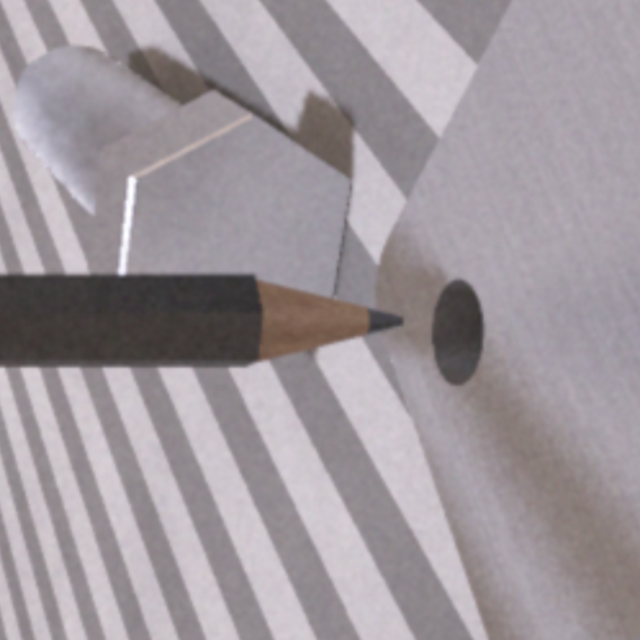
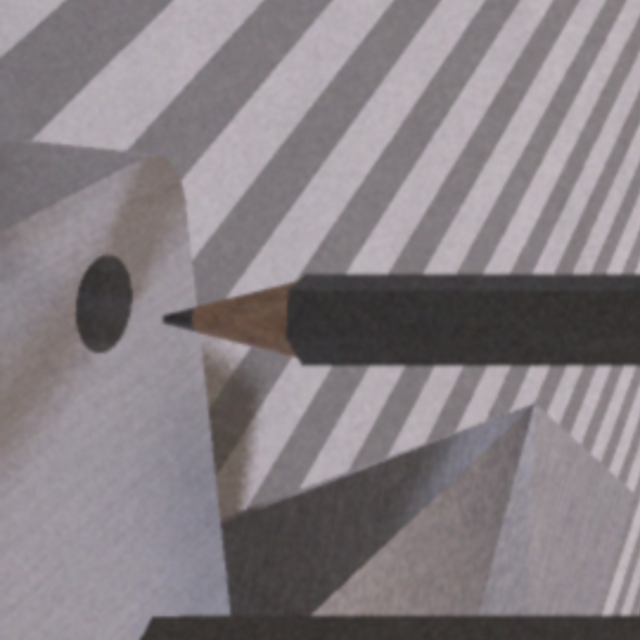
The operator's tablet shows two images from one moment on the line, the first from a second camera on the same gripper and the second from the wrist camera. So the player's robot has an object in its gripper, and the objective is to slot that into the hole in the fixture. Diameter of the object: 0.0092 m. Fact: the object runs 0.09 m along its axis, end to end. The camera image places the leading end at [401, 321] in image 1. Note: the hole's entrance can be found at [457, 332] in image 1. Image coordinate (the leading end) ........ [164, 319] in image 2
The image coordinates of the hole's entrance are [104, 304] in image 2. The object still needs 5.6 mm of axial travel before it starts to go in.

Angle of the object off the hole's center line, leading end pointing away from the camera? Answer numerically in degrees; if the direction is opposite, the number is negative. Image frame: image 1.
-6
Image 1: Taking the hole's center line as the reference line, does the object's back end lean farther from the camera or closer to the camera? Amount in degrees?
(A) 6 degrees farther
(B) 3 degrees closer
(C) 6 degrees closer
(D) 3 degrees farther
A
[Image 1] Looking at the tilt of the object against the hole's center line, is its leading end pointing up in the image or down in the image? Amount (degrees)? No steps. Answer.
Up, 1 degree
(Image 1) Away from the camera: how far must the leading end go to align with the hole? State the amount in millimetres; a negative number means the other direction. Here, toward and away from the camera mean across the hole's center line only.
+0.6
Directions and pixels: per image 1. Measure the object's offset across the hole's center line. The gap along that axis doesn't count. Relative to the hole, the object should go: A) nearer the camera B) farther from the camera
B
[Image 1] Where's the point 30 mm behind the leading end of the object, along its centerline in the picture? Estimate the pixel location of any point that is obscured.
[71, 321]
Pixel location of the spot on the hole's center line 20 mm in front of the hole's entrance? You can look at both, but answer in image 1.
[246, 330]
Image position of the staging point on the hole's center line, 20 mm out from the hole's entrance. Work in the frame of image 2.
[305, 326]
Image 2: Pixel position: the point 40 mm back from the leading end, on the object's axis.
[569, 319]
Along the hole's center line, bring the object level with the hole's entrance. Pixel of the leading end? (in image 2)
[108, 313]
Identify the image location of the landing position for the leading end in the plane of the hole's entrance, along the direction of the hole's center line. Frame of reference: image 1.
[460, 321]
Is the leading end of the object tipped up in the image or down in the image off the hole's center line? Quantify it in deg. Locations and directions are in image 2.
Down, 6 degrees
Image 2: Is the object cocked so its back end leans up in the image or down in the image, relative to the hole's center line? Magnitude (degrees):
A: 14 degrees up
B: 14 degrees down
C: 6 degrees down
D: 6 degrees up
D
